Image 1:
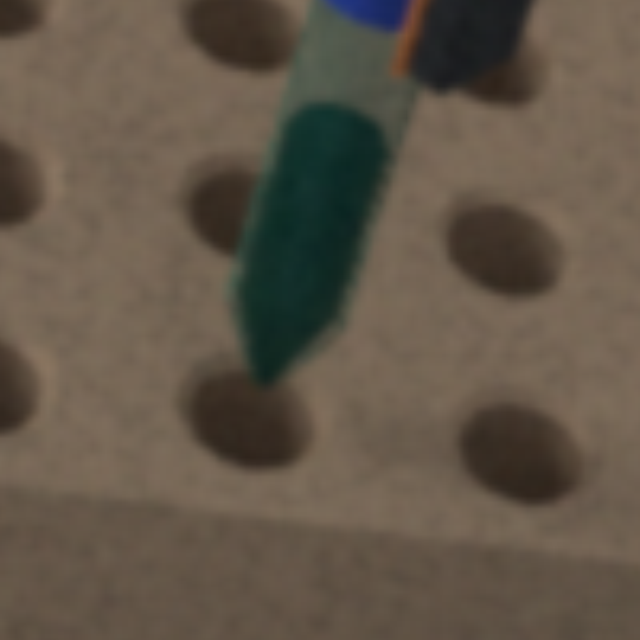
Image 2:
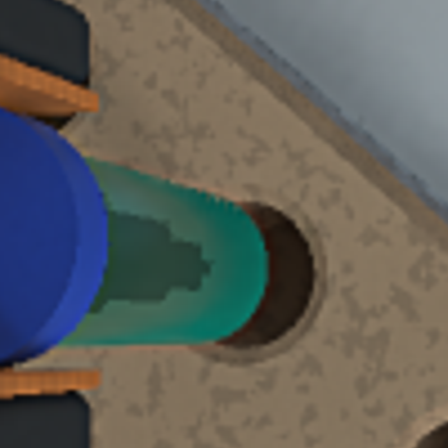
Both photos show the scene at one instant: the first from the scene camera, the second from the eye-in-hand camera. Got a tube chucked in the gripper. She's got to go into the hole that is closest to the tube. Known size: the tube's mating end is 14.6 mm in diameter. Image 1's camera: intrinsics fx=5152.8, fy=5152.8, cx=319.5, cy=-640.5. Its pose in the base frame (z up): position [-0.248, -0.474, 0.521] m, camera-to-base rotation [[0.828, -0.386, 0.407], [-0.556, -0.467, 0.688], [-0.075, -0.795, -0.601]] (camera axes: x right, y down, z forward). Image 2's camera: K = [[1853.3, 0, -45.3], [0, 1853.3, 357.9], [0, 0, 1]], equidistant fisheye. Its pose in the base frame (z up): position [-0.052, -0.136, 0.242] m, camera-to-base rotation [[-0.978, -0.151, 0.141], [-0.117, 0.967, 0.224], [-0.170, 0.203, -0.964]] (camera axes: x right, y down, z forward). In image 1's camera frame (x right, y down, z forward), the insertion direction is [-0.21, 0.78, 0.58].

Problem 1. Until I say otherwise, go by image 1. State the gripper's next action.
It's lined up and straight, so guide it straight in.
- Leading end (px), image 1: [264, 378]
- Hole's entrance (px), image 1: [254, 410]
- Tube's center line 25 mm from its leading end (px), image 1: [308, 234]
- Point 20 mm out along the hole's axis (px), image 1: [289, 296]
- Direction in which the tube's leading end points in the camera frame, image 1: [-0.21, 0.78, 0.58]
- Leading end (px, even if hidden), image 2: [225, 272]
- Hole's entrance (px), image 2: [238, 274]
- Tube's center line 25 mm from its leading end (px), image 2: [157, 262]
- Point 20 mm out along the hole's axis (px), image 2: [188, 267]
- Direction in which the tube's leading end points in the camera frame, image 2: [0.38, -0.01, 0.93]
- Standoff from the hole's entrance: 5.7 mm
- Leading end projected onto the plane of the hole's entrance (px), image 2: [238, 274]
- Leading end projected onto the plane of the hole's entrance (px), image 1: [254, 410]
